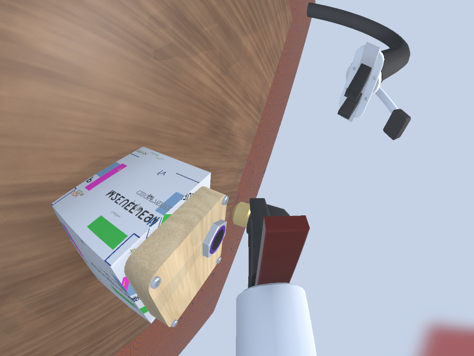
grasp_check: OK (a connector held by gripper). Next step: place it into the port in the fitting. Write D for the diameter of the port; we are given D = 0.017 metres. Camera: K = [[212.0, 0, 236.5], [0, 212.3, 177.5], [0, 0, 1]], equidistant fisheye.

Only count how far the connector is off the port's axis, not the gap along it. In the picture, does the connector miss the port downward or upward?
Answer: It misses upward in the picture.
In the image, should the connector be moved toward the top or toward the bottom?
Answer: Bottom
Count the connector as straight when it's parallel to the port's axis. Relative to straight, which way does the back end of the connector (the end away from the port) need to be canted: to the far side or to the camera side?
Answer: Far side
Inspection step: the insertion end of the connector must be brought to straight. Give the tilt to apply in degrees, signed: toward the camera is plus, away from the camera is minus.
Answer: 5°
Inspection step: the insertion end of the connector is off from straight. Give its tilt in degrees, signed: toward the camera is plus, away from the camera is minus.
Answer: -5°
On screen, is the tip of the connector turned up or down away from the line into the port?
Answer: down
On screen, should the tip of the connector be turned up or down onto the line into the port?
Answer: up
